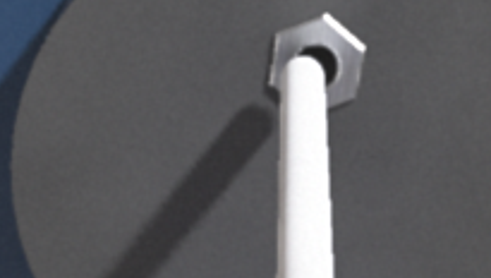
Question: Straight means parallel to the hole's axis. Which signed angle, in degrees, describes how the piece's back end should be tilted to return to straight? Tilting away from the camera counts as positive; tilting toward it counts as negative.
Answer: -2°
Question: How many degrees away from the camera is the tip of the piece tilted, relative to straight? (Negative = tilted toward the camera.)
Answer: -2°
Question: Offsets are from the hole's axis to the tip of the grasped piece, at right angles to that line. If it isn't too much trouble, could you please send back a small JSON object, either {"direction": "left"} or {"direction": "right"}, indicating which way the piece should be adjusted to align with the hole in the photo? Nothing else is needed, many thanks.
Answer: {"direction": "right"}
